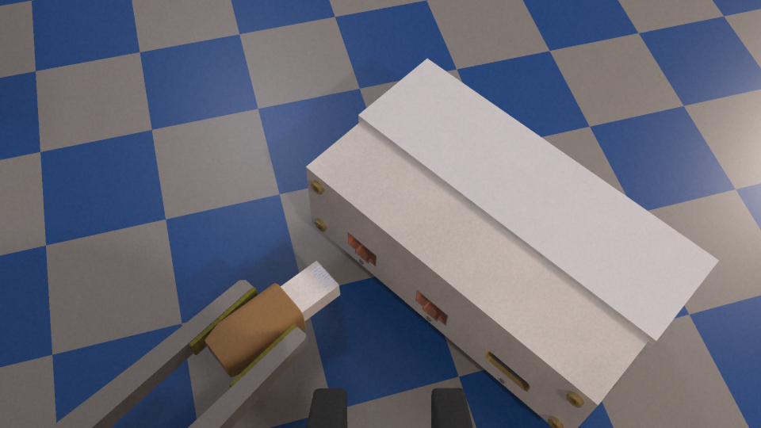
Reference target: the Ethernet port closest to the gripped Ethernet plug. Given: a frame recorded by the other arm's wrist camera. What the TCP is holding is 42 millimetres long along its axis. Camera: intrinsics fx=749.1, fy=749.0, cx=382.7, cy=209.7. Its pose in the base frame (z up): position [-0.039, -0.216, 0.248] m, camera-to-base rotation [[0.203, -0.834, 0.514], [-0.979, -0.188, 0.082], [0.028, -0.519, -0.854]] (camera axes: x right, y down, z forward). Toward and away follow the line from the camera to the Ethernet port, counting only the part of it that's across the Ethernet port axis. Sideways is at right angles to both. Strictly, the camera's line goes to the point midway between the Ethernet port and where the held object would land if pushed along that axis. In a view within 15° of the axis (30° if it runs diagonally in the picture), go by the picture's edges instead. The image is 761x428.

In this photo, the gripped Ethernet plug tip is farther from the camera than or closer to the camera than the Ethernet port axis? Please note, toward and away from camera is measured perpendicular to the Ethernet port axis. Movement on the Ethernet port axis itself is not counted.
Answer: Closer
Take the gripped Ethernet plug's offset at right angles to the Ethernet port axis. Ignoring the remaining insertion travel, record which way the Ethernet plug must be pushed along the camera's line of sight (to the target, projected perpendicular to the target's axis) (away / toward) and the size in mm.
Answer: Away, 4.2 mm
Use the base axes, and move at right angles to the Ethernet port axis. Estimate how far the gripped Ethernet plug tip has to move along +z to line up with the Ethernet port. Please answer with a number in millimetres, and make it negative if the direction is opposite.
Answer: -4.1
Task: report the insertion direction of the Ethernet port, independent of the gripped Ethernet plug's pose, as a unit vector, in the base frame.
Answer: [0.86, -0.51, 0.00]
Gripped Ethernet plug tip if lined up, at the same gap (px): [327, 281]
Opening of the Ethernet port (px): [362, 249]
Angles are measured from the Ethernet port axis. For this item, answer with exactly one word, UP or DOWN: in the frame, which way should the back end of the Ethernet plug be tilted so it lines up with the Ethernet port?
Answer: DOWN
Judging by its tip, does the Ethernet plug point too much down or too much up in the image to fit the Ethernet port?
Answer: down
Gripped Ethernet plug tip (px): [328, 277]
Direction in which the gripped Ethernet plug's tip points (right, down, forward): [0.76, -0.55, 0.34]
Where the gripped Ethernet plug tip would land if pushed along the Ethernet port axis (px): [363, 245]
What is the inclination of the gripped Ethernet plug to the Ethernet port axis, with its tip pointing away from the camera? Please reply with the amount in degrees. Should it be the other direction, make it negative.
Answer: -3
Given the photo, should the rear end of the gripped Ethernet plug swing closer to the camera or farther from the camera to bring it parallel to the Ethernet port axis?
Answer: Closer
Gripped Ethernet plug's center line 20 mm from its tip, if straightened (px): [283, 319]
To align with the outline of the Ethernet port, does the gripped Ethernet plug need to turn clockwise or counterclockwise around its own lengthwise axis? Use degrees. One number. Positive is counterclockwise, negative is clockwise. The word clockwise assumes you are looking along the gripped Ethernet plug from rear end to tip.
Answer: -3
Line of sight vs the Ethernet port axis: 70 deg
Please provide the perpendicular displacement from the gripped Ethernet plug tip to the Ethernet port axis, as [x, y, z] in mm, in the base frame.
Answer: [0.4, 0.7, -4.1]
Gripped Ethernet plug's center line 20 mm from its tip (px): [278, 314]
